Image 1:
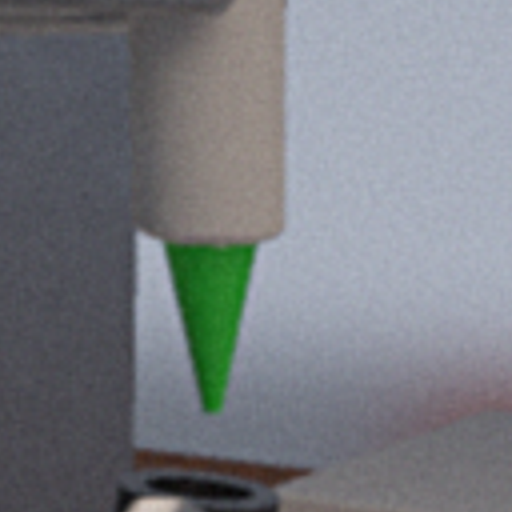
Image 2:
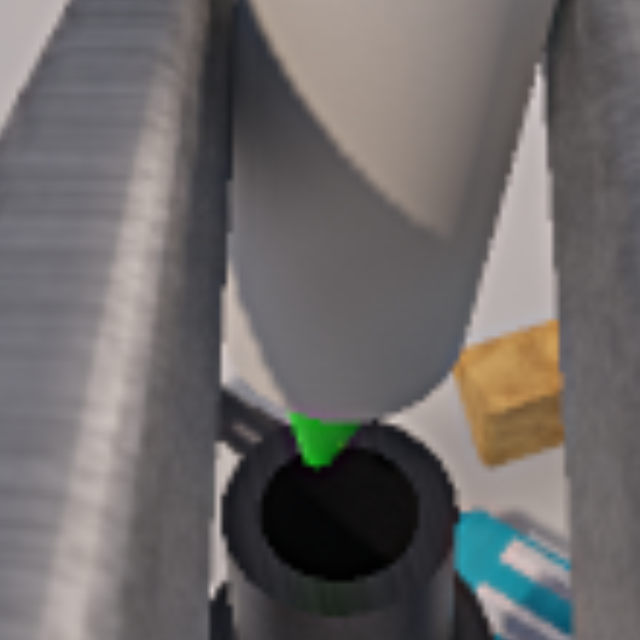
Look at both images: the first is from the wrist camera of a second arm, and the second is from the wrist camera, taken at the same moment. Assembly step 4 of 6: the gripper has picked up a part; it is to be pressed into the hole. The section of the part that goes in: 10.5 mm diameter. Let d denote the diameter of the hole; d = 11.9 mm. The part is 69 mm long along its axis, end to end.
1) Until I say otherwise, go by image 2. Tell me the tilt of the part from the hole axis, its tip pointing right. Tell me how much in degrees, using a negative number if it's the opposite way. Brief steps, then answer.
Tip at (318, 453)
30 mm back along its center line: (355, 227)
If it were straight, that would be at (305, 185)
The difference has a component of 48.0 px right
At about 17.05 px/mm, that's 48.0 / 17.05 = 2.8 mm
Its back end leans asin(2.8 / 30) = 5° that way, so its tip points left
Answer: -5
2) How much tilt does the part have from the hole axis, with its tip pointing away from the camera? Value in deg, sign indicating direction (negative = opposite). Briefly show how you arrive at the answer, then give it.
Tip at (318, 453)
30 mm back along its center line: (355, 227)
If it were straight, that would be at (305, 185)
The difference has a component of 40.6 px towards the camera
At about 13.19 px/mm, that's 40.6 / 13.19 = 3.1 mm
Its back end leans asin(3.1 / 30) = 6° that way, so its tip points away from the camera
Answer: 6
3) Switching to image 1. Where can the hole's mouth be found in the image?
(200, 488)
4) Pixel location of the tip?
(212, 412)
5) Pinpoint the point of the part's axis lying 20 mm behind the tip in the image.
(210, 229)
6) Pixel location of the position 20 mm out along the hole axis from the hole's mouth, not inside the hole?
(221, 307)
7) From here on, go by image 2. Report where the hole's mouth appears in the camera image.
(339, 511)
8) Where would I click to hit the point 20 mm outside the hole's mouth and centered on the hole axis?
(334, 360)
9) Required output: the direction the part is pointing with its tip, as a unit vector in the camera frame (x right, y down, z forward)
[-0.10, 0.68, 0.72]
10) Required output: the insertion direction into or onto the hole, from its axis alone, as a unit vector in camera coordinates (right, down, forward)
[0.00, 0.75, 0.66]
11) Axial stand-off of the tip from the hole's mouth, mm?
8.3 mm
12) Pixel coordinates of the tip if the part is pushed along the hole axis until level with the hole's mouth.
(320, 512)
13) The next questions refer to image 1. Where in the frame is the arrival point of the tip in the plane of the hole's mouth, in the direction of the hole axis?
(203, 486)
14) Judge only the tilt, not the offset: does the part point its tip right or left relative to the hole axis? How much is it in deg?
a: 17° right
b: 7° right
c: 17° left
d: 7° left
b
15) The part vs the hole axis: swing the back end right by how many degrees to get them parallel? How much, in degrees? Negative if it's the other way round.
7
